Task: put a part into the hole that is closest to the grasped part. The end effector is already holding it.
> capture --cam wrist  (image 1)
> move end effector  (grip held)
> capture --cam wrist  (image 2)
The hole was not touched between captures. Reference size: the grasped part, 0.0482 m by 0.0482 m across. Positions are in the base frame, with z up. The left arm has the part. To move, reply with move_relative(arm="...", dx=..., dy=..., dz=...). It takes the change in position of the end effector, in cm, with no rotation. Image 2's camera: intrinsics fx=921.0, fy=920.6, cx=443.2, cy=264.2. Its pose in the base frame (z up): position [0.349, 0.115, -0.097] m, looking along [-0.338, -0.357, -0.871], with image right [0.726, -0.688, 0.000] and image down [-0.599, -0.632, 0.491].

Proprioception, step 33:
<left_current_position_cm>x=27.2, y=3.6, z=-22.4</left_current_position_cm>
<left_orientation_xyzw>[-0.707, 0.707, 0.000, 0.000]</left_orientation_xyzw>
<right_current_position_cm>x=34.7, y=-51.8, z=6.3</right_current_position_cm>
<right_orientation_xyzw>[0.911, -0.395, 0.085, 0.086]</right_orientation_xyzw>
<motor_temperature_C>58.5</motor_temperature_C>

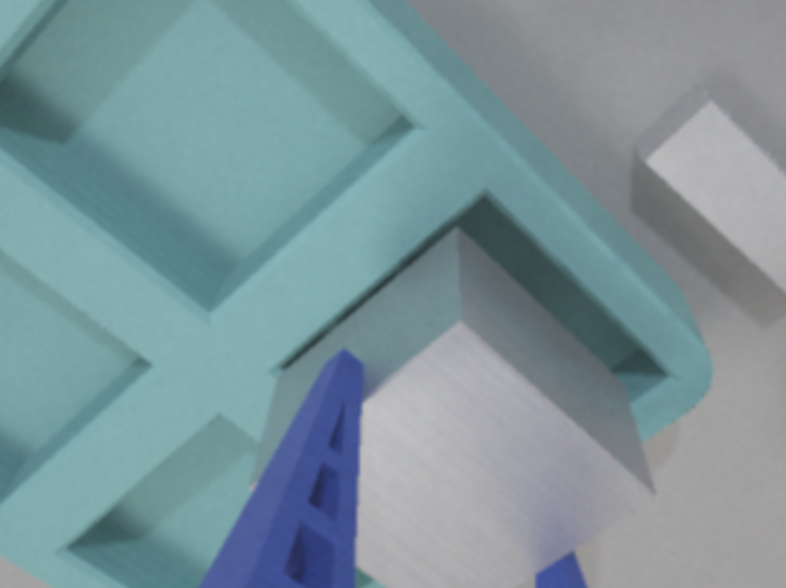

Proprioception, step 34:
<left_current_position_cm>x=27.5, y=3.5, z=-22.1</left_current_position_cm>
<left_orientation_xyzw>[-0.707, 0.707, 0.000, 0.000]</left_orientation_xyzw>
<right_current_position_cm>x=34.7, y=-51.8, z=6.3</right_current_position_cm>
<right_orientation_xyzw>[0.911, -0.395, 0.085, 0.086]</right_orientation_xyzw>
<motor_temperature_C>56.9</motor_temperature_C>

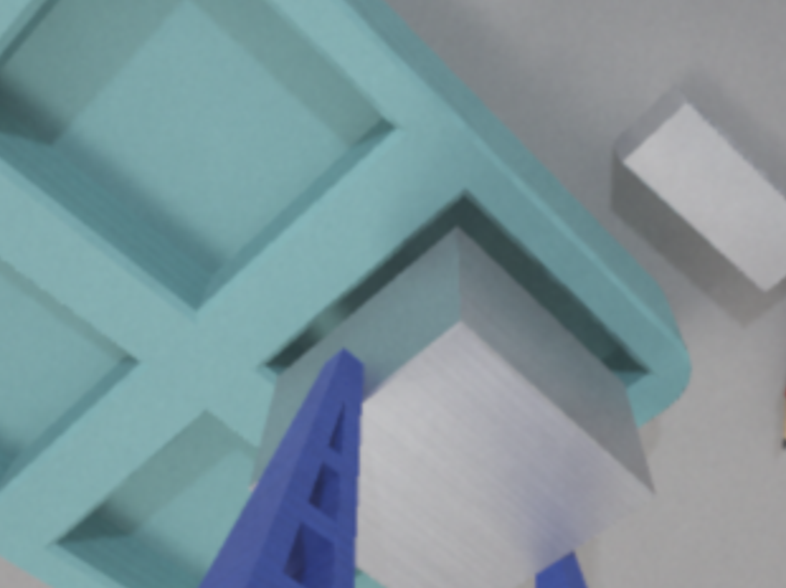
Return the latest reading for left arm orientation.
[-0.707, 0.707, 0.000, 0.000]

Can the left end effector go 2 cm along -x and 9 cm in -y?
move_relative(arm="left", dx=-2.0, dy=-9.0, dz=0.0)
